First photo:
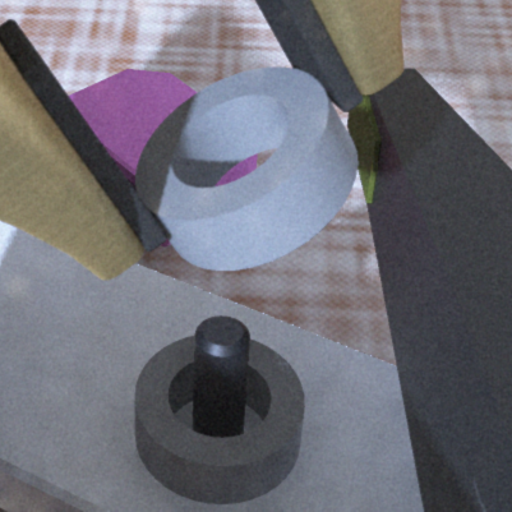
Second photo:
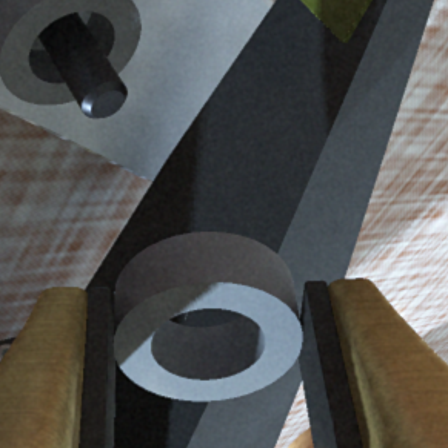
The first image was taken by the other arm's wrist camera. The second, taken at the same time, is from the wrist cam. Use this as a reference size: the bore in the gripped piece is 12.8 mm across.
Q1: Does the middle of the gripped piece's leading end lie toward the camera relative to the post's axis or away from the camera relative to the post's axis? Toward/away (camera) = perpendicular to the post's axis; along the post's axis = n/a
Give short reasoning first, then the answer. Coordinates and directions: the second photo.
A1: The second photo: leading end at (204, 292), post at (107, 104)
The first photo: leading end at (261, 192), post at (222, 330)
Let g be the gap along the axis, d the offset away from the second photo's camera, and s the offset to the right in the second photo
s ≈ -2.0 mm
In the second photo it looks 24.9 mm out along the axis: 0.78 g + 0.62 d + 0.01 s = 24.9
In the first photo it looks 14.1 mm out along the axis: 0.69 g - 0.5 d + 0.53 s = 14.1
Solving: g = 26.7 mm, d = 6.6 mm
Answer: away
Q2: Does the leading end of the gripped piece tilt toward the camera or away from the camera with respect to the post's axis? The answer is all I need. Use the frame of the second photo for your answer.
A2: away
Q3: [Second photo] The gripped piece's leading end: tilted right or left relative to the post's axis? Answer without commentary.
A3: right
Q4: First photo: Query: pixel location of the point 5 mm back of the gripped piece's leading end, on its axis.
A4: (240, 158)
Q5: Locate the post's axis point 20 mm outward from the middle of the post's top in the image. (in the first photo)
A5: (229, 203)
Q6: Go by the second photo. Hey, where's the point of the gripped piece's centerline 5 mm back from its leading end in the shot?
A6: (206, 326)
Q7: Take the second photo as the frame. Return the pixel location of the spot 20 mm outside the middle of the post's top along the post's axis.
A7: (178, 218)
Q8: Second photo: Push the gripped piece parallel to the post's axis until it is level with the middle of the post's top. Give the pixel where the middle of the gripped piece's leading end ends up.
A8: (109, 137)
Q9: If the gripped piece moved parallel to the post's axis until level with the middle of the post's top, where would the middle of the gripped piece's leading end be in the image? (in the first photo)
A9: (249, 370)
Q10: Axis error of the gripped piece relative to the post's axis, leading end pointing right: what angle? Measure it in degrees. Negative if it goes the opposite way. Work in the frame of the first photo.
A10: 28
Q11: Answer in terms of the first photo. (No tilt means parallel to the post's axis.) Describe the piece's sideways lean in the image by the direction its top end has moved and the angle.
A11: Left, 28°
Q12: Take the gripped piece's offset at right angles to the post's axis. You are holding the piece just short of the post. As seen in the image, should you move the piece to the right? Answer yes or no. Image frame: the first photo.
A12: No
